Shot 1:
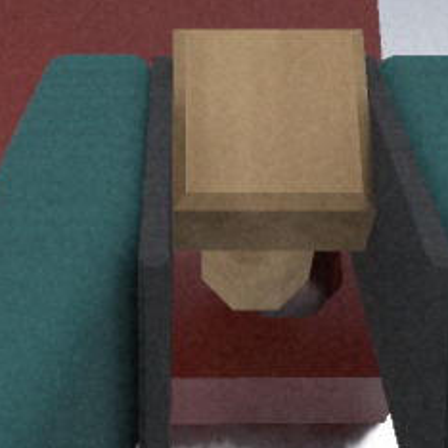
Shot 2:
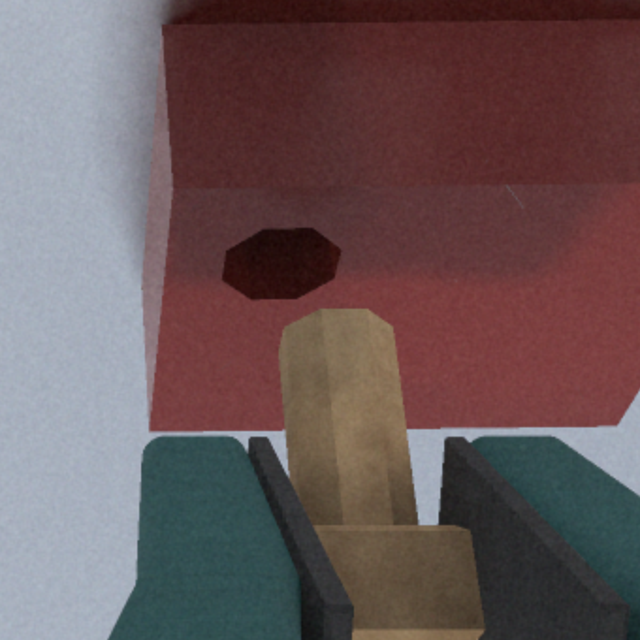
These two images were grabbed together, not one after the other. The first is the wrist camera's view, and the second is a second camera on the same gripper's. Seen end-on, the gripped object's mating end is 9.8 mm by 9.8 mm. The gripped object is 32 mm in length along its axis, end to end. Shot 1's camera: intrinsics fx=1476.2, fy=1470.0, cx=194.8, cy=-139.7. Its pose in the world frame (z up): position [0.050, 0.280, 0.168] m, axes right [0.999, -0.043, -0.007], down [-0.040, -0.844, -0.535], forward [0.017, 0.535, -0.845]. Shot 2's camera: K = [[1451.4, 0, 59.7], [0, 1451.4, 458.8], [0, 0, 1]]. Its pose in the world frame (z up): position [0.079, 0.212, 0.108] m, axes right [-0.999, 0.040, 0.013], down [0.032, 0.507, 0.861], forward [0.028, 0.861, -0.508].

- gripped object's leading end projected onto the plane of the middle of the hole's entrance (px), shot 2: [322, 245]
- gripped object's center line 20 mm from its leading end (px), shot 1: [264, 175]
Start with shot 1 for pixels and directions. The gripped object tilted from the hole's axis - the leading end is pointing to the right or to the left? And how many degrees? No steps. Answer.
0°
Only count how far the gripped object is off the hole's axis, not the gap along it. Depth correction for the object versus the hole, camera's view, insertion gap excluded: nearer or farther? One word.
farther
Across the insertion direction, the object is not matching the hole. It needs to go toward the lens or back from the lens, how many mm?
Back from the lens, 3 mm.
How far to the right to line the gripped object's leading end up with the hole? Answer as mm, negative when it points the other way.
3
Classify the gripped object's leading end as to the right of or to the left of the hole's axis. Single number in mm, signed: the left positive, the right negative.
3
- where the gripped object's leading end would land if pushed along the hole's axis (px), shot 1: [251, 291]
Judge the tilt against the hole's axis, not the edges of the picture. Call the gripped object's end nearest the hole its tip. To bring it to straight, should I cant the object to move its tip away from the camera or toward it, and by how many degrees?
Tip away from the camera, 2°
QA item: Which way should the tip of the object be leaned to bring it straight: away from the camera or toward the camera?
The tip should be leaned 2° away from the camera.
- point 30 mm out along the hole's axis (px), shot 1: [303, 152]
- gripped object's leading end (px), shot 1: [254, 257]
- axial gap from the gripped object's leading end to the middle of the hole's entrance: 11 mm
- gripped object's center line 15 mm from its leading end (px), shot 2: [350, 484]
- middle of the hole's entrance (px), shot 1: [286, 262]
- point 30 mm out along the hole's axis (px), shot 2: [312, 540]
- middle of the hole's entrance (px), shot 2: [280, 265]
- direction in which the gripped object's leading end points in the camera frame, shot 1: [-0.01, 0.56, 0.83]
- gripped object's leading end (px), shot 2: [334, 339]
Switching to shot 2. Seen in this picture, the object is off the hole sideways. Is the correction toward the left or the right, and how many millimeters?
Toward the left, 4 mm
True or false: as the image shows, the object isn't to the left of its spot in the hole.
True
